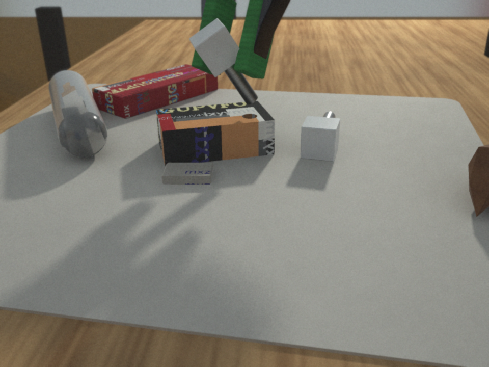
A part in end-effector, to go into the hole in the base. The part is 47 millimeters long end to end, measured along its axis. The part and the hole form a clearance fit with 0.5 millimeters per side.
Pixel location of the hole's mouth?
[249, 116]

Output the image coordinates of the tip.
[252, 100]

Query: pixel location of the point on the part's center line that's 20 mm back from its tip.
[233, 72]

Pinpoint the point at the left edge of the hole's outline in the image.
[242, 116]

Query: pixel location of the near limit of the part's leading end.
[252, 103]

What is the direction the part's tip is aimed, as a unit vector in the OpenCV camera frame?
[0.52, 0.66, 0.54]

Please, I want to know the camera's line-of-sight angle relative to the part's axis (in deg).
64

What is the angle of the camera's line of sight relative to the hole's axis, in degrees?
71

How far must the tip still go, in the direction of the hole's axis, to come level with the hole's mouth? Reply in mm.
8.4 mm

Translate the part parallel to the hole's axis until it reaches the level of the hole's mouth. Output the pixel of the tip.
[252, 114]

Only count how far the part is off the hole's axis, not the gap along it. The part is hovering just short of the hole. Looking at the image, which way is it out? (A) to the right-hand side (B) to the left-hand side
A

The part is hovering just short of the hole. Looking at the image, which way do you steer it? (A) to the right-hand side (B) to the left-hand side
B

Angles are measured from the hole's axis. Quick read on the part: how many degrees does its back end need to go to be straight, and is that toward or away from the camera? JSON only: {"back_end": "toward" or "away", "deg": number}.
{"back_end": "away", "deg": 13}

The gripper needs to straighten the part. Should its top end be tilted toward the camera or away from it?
away

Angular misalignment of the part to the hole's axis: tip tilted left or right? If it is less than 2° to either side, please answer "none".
Right

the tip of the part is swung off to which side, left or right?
right
